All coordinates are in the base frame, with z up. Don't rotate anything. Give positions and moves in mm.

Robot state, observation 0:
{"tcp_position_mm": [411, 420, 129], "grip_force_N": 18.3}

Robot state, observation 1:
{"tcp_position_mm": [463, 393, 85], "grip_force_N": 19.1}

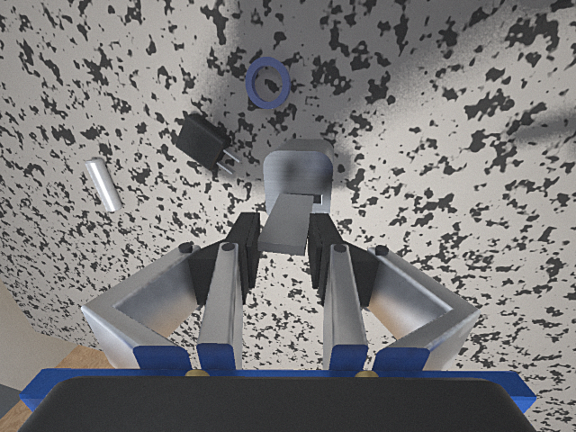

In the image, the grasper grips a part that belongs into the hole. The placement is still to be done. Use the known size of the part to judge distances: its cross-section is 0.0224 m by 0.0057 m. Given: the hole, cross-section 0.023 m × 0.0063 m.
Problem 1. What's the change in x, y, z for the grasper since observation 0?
[52, -27, -44]
